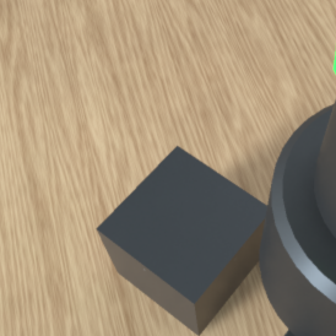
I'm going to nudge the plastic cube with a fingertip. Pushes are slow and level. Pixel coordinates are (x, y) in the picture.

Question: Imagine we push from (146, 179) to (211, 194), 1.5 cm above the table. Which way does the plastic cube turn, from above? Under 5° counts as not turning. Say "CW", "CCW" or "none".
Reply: CW

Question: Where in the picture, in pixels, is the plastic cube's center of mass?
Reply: (188, 243)
